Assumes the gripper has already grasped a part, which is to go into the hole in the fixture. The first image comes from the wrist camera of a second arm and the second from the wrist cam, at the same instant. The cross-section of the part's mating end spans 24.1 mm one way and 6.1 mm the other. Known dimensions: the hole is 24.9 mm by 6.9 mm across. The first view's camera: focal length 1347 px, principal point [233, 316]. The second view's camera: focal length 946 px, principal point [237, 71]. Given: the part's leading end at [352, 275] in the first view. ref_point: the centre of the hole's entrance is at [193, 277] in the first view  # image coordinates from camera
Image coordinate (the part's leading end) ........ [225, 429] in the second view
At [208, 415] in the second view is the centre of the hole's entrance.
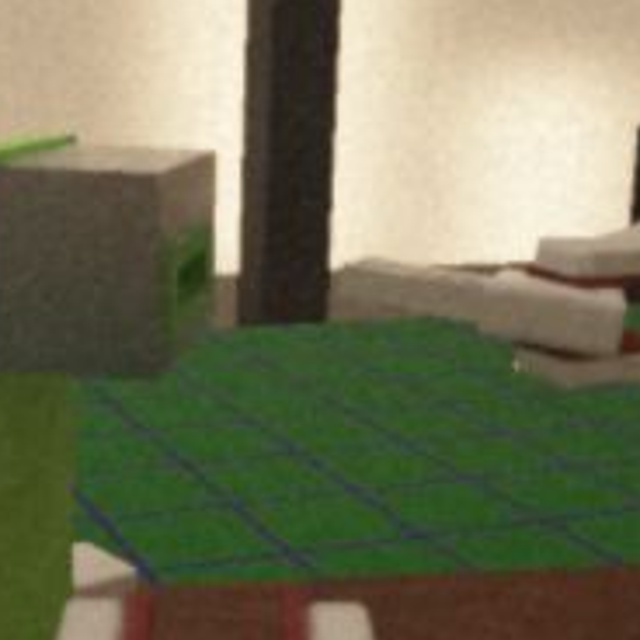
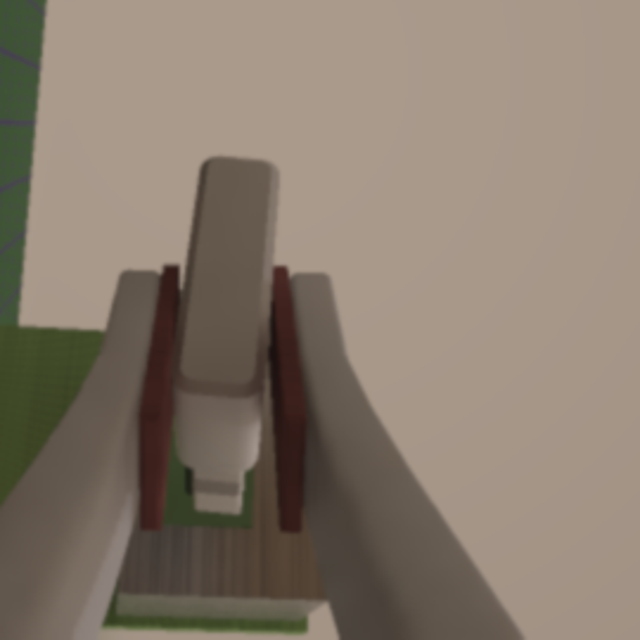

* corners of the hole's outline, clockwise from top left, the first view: [177, 269], [207, 247], [206, 285], [176, 312]
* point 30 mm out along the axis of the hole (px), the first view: [373, 288]
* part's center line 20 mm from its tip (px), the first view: [469, 296]
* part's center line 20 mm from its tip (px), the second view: [227, 365]
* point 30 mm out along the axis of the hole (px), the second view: [227, 354]
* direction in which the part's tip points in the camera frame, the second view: [-0.02, 0.67, 0.74]
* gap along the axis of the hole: 25.8 mm
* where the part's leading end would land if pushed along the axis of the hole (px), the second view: [208, 473]
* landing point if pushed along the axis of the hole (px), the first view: [203, 267]
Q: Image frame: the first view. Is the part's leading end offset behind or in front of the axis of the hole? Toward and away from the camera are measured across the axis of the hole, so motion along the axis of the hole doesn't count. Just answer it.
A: behind
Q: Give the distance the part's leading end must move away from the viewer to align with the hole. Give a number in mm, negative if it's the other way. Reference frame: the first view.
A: -8.9
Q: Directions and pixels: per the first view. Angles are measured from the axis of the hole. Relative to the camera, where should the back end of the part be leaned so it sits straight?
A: Away from the camera
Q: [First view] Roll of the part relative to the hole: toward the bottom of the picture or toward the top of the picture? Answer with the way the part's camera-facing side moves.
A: up
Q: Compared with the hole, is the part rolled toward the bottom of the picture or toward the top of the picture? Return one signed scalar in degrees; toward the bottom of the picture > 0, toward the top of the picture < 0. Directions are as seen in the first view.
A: -5
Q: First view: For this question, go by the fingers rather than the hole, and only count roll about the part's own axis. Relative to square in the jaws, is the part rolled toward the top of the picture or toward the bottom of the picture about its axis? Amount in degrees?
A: 5 degrees up
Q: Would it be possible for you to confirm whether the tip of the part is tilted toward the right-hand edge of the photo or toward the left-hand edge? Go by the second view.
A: It is tilted toward the right-hand edge.
